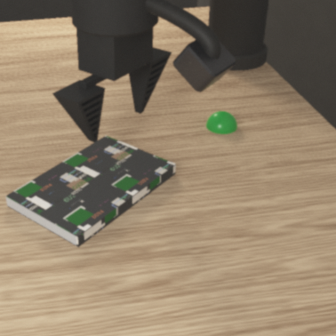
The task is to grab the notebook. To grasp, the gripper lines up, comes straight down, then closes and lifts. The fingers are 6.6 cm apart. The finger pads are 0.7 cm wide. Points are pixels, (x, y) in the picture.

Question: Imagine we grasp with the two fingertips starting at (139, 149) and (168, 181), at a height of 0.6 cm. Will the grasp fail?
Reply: Yes.
